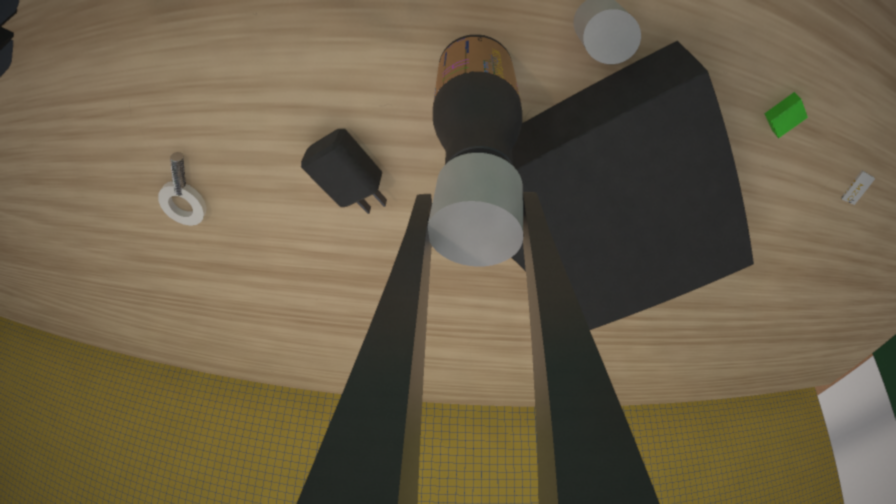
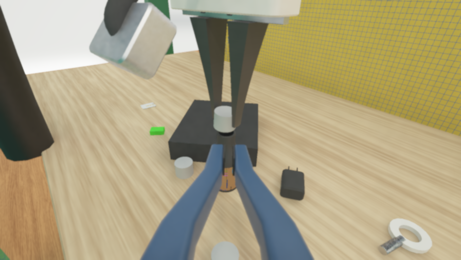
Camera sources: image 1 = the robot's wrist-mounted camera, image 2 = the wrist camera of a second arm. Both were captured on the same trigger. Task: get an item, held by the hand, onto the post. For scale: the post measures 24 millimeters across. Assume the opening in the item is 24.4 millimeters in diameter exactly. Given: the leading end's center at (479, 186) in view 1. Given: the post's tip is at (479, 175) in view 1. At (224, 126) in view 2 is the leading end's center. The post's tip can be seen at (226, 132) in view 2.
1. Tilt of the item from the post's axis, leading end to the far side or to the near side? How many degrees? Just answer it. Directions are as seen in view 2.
far side, 2.7°
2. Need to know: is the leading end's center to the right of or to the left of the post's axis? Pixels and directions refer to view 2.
left
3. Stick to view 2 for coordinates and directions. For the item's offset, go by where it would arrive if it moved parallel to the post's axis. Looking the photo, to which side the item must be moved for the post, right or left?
Right
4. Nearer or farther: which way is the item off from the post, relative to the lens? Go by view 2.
Nearer
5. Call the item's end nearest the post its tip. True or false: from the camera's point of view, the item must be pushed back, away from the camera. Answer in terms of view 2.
True
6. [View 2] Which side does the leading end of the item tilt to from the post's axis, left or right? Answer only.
left
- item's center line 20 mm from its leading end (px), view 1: (475, 232)
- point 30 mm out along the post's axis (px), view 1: (481, 240)
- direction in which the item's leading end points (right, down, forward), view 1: [0.11, -0.76, 0.64]
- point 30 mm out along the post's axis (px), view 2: (226, 111)
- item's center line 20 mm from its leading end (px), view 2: (225, 112)
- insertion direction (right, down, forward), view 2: [-0.02, 0.86, 0.51]
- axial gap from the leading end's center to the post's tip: 10.0 mm
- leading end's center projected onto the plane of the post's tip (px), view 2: (224, 133)
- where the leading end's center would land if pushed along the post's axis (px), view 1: (479, 167)
